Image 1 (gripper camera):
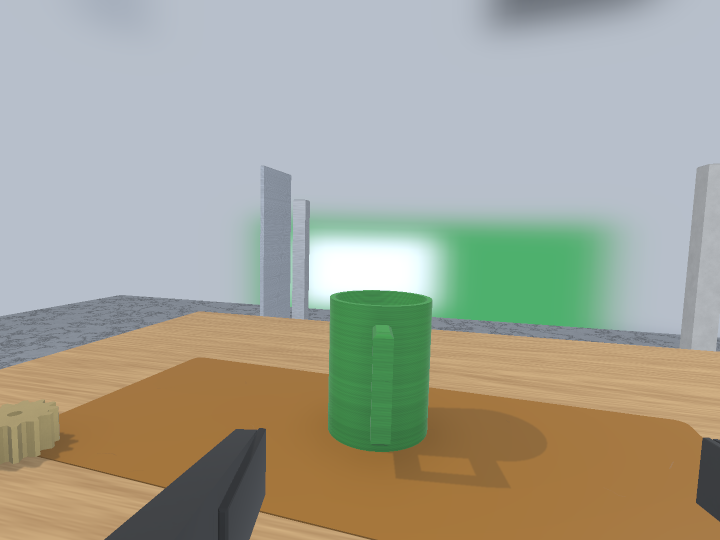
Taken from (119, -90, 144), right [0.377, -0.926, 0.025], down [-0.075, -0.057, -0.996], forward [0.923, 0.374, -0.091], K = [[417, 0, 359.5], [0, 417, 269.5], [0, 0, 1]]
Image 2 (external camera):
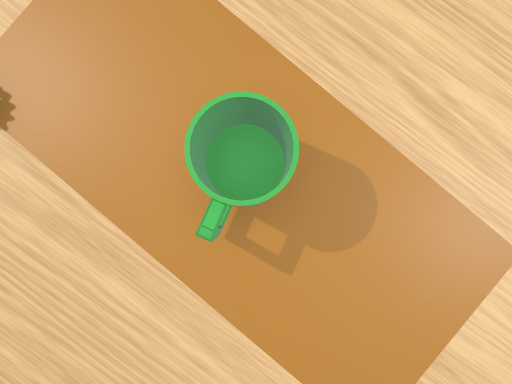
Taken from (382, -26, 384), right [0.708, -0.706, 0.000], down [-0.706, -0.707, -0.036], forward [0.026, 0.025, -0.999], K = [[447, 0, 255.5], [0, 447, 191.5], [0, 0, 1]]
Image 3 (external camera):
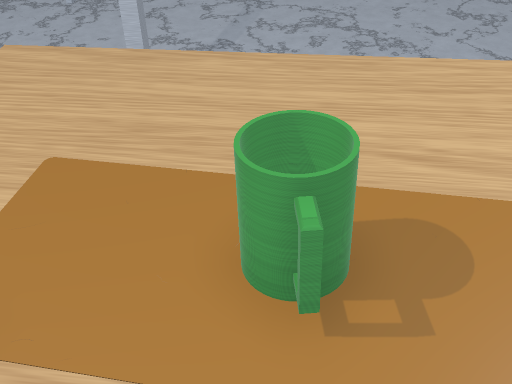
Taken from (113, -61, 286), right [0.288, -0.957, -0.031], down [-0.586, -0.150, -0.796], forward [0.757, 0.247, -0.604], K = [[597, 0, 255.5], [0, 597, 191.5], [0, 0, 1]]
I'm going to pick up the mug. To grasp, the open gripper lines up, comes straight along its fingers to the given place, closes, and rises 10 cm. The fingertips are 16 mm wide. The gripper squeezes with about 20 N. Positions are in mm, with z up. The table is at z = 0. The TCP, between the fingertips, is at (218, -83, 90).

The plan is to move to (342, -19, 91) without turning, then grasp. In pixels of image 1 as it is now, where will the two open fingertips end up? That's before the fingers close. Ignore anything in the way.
(299, 324) and (479, 328)

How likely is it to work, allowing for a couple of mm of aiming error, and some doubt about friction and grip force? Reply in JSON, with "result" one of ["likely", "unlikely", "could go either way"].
{"result": "unlikely"}

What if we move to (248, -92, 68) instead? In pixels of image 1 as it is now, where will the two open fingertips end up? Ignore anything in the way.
(350, 487) and (692, 494)
